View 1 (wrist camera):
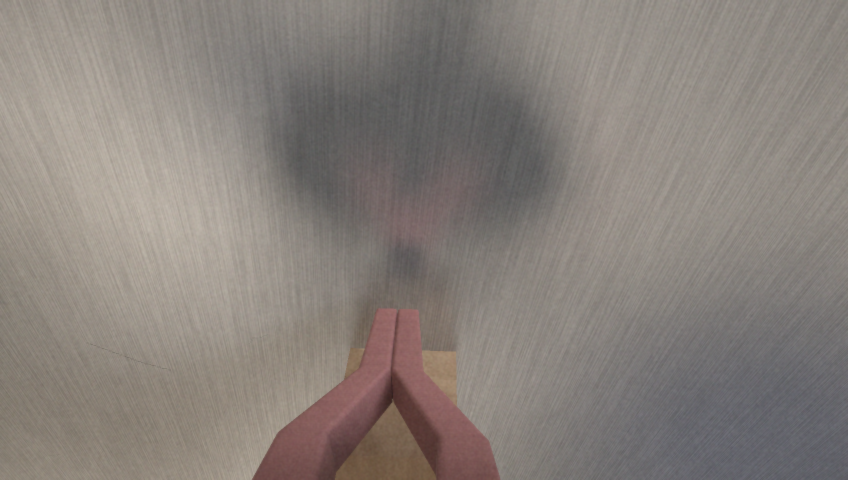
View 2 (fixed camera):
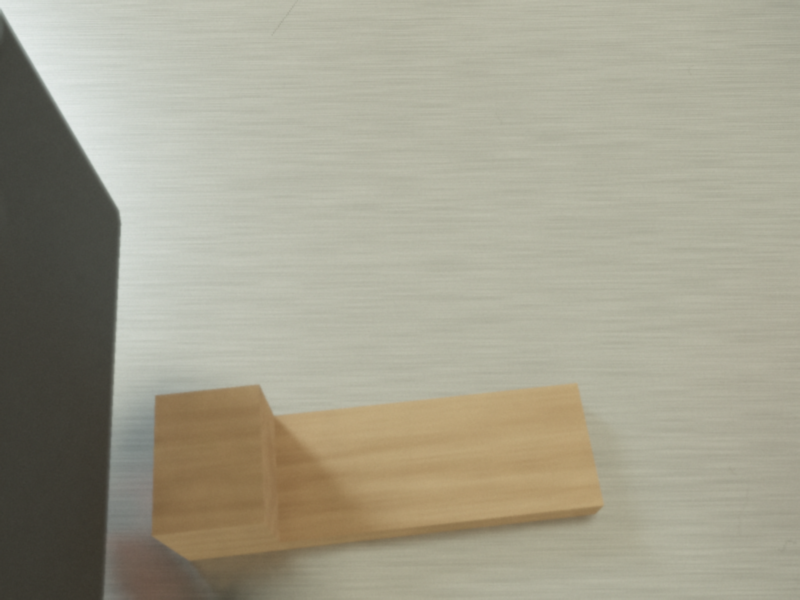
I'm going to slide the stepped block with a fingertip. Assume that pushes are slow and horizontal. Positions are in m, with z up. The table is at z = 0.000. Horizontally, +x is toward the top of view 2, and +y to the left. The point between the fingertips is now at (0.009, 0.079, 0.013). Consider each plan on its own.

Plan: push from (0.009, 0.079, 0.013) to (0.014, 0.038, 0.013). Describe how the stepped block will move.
It slides along with almost no turn.

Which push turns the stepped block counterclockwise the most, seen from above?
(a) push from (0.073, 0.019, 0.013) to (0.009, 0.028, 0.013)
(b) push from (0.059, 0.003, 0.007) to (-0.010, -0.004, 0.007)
(a)

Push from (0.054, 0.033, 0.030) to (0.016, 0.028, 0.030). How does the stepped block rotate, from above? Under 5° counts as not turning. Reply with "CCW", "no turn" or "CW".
CCW
